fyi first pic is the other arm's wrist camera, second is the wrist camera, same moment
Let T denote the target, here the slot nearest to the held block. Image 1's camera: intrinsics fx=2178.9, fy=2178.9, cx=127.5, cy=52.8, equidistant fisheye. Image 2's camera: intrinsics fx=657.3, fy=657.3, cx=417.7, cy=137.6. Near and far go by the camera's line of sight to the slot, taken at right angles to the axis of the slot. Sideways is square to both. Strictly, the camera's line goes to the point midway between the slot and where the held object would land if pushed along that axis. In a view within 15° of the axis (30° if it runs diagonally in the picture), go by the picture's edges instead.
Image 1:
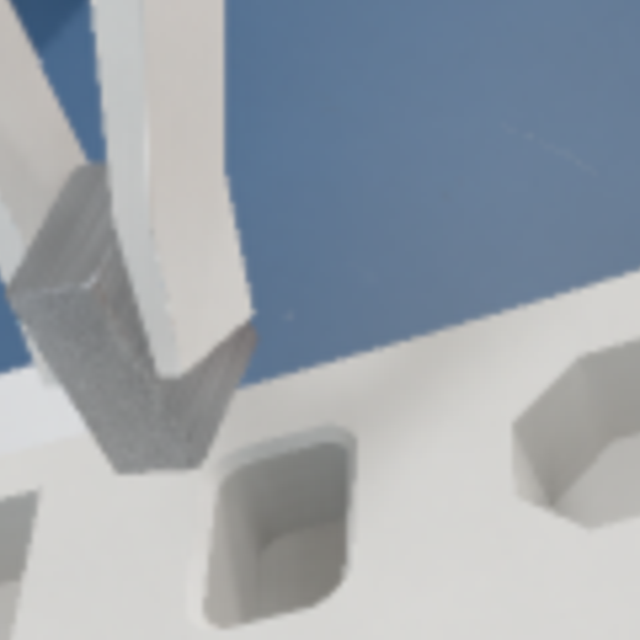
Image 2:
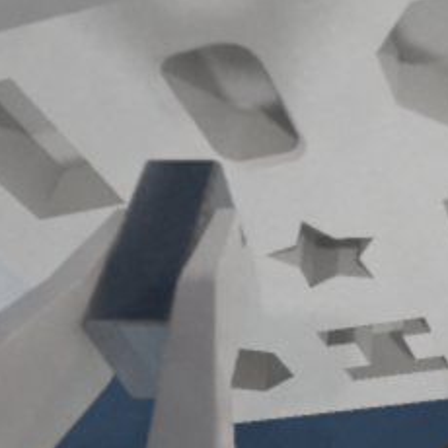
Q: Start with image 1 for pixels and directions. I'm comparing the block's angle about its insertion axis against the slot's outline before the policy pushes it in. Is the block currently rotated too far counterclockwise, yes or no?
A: No.
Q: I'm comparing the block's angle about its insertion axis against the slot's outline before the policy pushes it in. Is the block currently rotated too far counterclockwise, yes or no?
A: No.
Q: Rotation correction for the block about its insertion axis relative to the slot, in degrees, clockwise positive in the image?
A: -15.4
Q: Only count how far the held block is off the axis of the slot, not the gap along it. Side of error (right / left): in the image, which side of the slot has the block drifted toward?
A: Left
